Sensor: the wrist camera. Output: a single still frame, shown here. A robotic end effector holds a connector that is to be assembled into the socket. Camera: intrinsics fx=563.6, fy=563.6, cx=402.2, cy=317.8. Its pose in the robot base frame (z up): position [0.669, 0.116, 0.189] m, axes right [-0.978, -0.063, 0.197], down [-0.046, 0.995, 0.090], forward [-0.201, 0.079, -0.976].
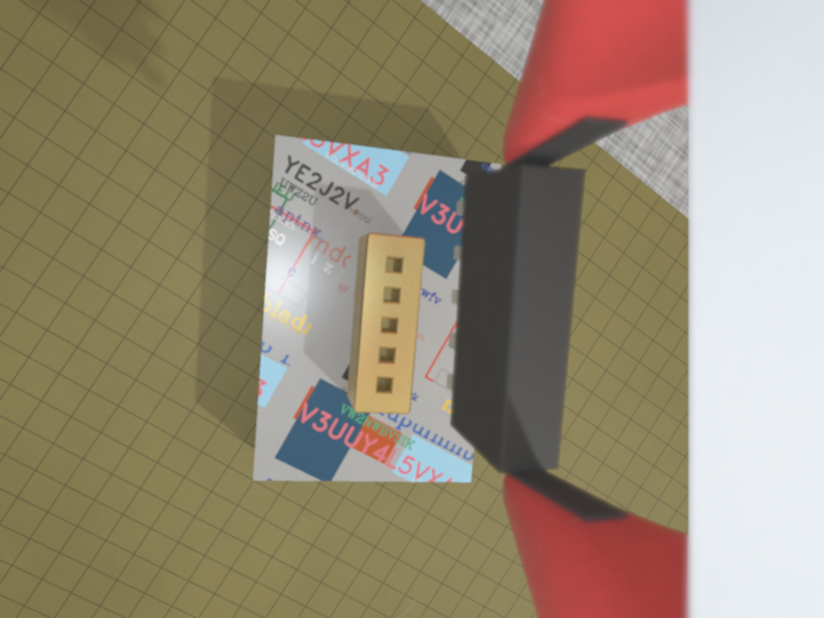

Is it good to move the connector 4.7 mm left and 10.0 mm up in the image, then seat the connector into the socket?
No. That move goes the wrong way. Swing the connector's back end 4.3° left and 4.3° up in the image, pivoting on its leading end. Twist it 3.3° clockwise, as seen from its back end. Move the connector 4.7 mm left and 10.0 mm down in the image. Then guide it straight in.

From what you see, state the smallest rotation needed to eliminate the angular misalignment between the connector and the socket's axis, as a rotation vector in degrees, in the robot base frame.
[4, 5, 0]

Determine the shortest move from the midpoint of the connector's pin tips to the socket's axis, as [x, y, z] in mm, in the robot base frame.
[4.1, 10.3, 0.0]

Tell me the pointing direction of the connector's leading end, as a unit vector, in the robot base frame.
[0.08, -0.07, -0.99]
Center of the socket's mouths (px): x=389, y=325
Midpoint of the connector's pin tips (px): x=457, y=296
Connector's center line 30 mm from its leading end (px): x=538, y=324
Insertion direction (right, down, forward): [-0.20, -0.09, 0.98]
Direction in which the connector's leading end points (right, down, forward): [-0.27, -0.16, 0.95]

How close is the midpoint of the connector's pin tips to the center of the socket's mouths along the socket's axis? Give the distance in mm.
Can't tell exactly when looking along the axis: about 41 to 57 mm. A look from the side would help.
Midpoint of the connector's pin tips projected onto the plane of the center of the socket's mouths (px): x=407, y=287
